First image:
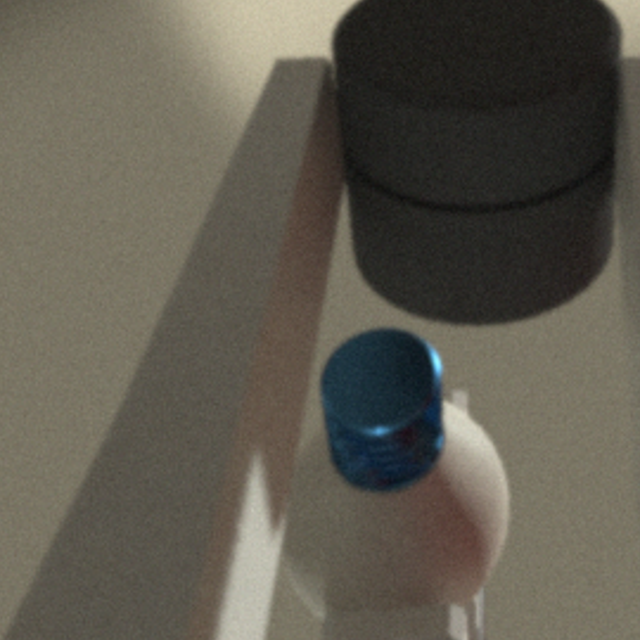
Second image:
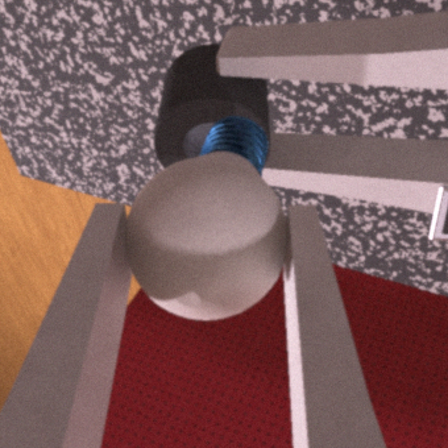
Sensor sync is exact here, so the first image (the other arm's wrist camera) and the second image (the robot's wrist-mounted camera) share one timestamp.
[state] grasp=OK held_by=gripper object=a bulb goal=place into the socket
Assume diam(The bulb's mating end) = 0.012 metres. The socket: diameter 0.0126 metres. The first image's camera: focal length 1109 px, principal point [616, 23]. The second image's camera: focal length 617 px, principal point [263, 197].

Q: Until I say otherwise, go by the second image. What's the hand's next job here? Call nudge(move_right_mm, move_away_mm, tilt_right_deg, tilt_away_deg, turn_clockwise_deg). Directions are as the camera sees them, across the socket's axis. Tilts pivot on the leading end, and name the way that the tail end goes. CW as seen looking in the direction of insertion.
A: nudge(-5.3, 10.8, 10, 0, 0)
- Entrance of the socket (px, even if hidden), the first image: [485, 235]
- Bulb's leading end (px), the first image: [380, 375]
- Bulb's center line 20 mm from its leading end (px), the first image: [392, 479]
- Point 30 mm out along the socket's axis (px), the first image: [491, 444]
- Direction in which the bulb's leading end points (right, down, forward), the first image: [0.07, -0.77, -0.63]
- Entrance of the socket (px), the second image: [212, 147]
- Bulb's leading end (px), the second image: [238, 140]
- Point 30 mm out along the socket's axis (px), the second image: [205, 246]
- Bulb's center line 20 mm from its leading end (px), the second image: [216, 208]
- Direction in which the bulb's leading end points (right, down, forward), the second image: [0.15, -0.64, 0.76]
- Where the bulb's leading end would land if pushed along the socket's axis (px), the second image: [239, 106]
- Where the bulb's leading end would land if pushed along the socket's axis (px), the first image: [371, 282]
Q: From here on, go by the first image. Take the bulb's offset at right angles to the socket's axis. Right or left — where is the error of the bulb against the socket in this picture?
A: Left
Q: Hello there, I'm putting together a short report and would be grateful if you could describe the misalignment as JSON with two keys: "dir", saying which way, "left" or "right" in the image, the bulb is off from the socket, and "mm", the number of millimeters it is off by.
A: {"dir": "left", "mm": 10.9}
